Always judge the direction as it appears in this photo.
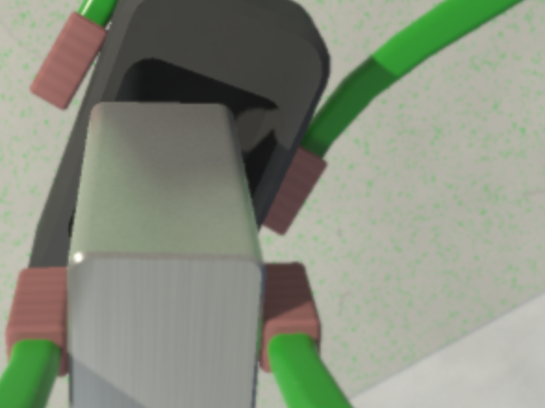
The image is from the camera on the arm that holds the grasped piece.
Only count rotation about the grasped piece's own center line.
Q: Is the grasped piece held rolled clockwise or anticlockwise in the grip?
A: clockwise
